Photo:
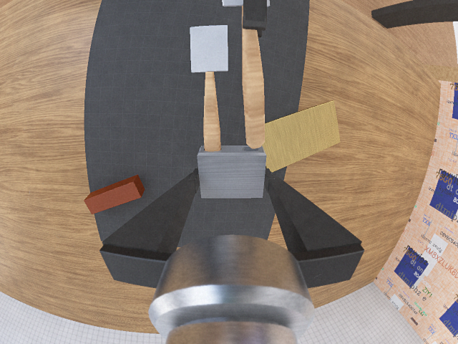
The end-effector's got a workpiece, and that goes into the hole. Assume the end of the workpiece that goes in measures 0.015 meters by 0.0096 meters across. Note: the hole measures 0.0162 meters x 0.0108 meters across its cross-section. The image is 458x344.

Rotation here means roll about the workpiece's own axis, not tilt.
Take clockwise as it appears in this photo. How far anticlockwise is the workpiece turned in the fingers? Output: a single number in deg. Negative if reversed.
16
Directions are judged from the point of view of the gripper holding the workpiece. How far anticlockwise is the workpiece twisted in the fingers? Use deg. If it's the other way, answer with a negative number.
16
